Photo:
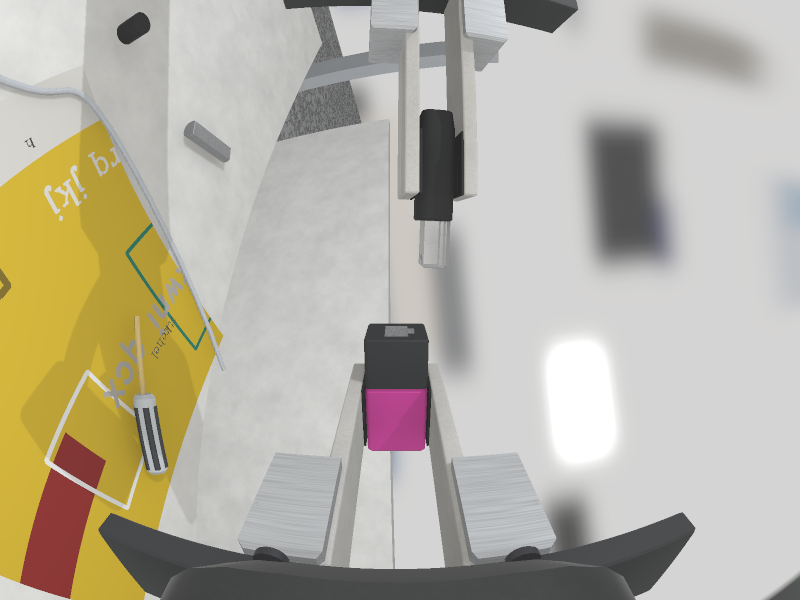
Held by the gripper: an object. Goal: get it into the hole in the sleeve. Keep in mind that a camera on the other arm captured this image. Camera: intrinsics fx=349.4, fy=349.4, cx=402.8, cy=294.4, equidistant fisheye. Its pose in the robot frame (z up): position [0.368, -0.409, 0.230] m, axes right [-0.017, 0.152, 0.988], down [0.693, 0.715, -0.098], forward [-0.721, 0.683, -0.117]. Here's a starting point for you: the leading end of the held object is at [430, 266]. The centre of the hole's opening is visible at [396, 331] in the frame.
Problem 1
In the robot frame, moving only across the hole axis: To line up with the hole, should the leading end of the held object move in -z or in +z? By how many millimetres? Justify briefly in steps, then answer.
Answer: Move right ≈ -11.0 mm, along [0.01, 0.14, 0.99]
Move away from the camera ≈ -6.3 mm, along [-0.83, 0.55, -0.07]
z: -11.0 × 0.99 + -6.3 × -0.07 = -10.4 mm
So: -z, 10.4 mm
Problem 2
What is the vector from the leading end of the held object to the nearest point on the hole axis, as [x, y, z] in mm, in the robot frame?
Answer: [5.1, -5.0, -10.4]
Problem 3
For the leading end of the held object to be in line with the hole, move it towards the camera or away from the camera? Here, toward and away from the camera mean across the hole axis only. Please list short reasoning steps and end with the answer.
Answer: Leading end at [430, 266], hole at [396, 331]
Gap along the axis ≈ 20.7 mm
Pushed straight in, it lands at [429, 326]
Its miss has a component of 5.1 px away from the camera
Scale that way ≈ 0.81 px/mm
Offset = 5.1 / 0.81 = 6.3 mm
So: Towards
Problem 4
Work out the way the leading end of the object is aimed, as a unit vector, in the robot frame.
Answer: [0.53, 0.83, -0.15]
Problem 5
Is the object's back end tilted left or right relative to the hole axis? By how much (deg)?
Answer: Right, 1 deg
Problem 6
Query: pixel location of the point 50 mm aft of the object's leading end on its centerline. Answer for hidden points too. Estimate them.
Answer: [435, 117]
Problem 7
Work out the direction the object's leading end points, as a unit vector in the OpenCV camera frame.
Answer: [-0.03, 0.98, 0.20]
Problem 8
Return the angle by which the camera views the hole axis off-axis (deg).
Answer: 74 deg
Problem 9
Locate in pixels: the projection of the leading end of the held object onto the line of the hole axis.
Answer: [396, 267]
